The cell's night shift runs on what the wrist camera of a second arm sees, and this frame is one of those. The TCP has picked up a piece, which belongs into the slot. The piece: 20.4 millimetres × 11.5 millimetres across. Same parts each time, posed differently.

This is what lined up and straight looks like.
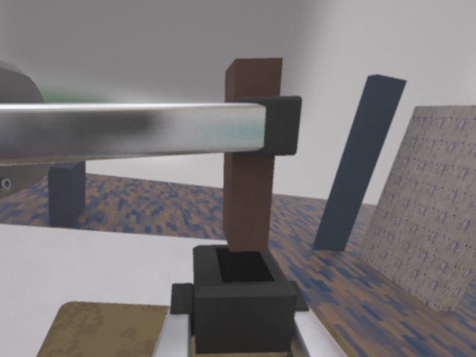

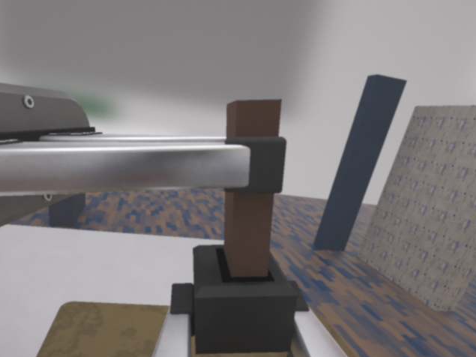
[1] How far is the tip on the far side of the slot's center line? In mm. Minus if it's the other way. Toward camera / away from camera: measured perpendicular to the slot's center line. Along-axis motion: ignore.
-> 1
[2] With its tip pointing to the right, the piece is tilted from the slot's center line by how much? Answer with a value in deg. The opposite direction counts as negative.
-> 0.0
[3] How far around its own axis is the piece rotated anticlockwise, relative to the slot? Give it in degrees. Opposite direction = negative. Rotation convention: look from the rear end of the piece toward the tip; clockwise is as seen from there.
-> 0.0
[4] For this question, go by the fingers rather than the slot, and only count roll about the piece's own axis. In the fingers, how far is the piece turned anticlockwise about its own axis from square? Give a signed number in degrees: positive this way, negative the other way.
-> 11.4
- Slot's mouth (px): [241, 262]

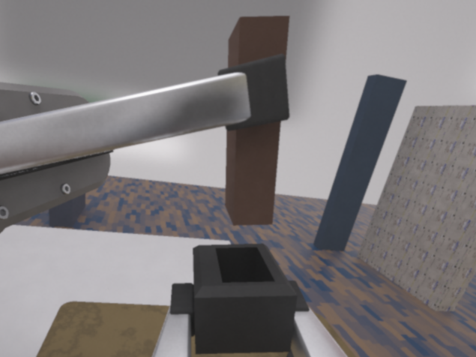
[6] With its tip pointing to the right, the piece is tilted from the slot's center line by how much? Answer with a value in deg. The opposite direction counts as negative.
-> 0.0
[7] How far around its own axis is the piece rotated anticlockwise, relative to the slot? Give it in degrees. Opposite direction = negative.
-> 0.0
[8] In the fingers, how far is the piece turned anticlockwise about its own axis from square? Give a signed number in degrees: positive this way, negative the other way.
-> 15.1
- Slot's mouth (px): [241, 262]

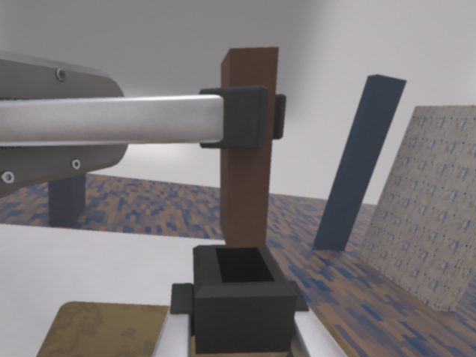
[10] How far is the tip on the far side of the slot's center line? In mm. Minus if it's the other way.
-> -2
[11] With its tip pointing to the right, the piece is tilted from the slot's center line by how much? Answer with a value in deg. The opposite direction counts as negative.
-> 0.4
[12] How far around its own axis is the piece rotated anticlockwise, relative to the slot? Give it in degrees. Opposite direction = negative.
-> 0.0
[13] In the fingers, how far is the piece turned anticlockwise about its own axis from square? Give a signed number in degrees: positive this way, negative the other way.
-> 25.2
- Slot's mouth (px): [241, 262]
